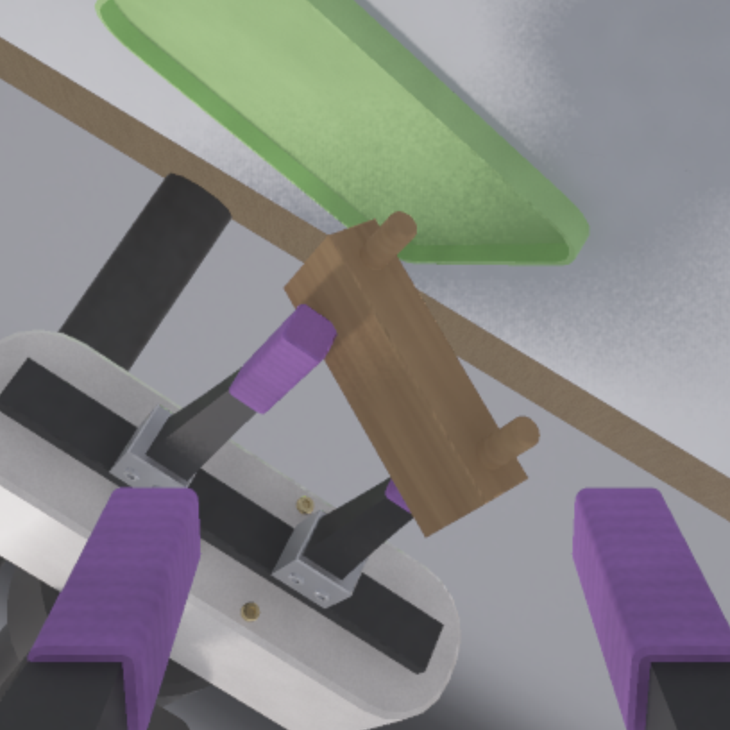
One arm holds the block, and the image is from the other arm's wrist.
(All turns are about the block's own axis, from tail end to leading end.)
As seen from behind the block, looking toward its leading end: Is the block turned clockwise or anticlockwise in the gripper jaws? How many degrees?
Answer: Anticlockwise, 32°
